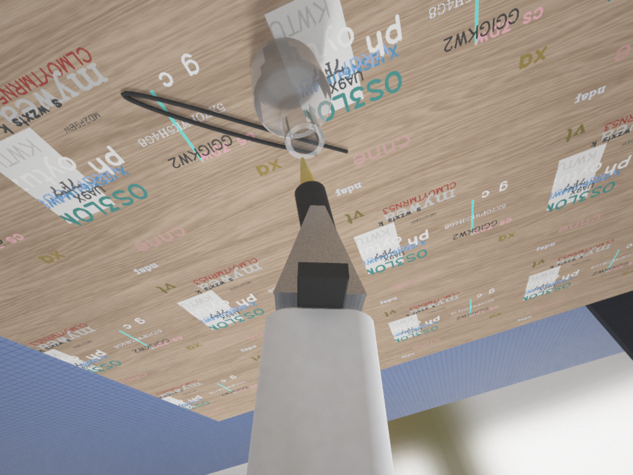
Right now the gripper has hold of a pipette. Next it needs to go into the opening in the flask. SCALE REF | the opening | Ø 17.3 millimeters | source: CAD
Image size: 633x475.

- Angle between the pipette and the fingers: 11 degrees
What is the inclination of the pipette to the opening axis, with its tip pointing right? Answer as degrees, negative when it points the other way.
2
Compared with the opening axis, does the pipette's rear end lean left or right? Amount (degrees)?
Left, 2 degrees
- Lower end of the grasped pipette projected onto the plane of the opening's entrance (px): (300, 150)
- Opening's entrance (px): (305, 141)
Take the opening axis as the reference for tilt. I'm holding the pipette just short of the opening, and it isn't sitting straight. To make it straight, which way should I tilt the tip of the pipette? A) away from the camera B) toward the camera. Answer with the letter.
A
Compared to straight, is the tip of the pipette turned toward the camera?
Yes
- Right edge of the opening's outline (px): (318, 137)
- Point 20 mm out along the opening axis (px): (310, 159)
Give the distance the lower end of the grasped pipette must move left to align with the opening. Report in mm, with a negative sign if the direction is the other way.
-4.4
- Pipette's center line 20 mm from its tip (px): (307, 180)
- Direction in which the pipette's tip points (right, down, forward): [-0.17, -0.77, 0.62]
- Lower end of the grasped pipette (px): (302, 158)
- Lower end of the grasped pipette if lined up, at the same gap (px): (307, 150)
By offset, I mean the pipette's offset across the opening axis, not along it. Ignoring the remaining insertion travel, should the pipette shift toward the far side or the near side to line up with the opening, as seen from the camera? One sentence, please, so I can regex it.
It should shift toward the near side.
